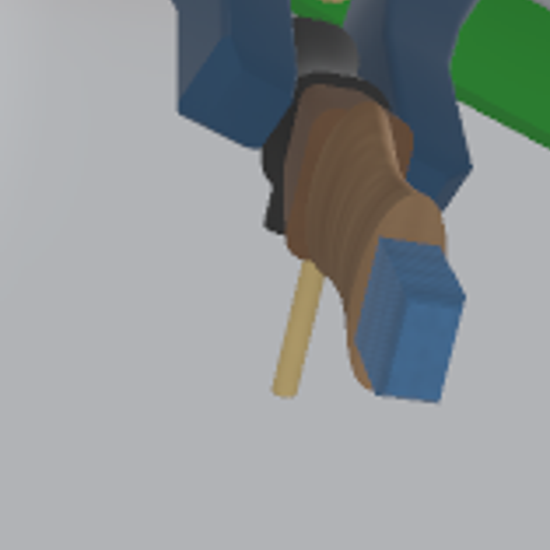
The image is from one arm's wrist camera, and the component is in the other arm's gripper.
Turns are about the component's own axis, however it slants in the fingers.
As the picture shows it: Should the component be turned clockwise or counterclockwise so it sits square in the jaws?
Clockwise

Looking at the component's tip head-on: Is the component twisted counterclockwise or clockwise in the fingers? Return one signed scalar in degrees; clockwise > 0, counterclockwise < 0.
-18
